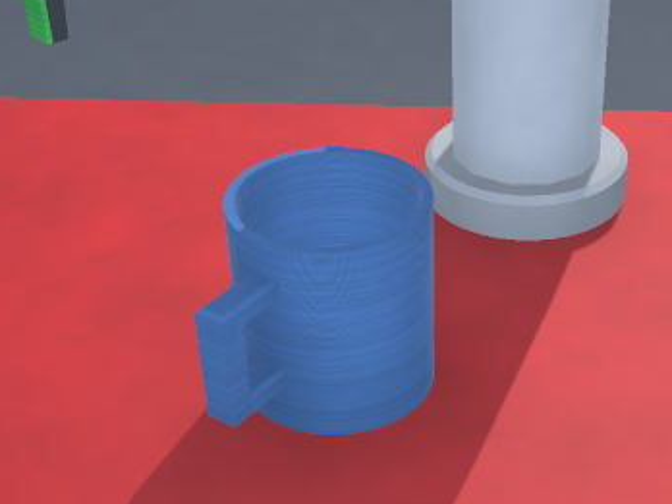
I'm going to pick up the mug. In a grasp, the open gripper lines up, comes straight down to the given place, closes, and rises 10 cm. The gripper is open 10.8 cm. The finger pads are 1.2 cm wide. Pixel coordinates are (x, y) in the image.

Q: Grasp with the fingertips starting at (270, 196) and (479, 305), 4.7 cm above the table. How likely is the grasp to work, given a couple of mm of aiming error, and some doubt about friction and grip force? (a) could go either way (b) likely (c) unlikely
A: b
